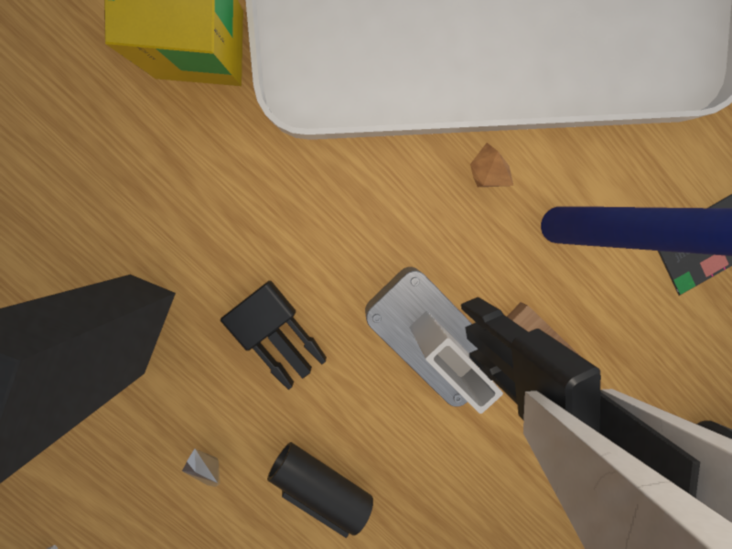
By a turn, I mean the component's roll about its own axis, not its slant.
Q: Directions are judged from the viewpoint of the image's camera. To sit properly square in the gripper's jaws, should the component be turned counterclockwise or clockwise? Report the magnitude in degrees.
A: 14° clockwise
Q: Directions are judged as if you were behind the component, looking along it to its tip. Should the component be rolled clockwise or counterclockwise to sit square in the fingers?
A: Clockwise
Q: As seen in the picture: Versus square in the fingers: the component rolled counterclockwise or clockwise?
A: Counterclockwise
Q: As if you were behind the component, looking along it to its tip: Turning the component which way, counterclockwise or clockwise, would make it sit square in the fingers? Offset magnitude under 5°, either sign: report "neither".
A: Clockwise
